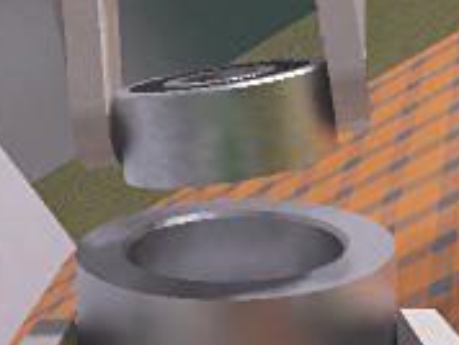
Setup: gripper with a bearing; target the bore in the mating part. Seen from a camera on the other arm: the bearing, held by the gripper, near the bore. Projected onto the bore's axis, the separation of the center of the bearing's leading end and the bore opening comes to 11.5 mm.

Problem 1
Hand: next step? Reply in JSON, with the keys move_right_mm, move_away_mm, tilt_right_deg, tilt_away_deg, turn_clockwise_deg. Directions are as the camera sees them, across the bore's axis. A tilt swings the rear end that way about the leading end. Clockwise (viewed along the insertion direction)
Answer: {"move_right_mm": 0.2, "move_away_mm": 3.1, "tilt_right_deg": 7, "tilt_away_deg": -4, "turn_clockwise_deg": 0}
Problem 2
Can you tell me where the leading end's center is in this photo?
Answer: (232, 161)
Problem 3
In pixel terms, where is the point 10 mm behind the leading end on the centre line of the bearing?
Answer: (220, 84)
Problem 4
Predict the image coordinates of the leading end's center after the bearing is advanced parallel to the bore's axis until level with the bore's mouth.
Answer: (234, 250)
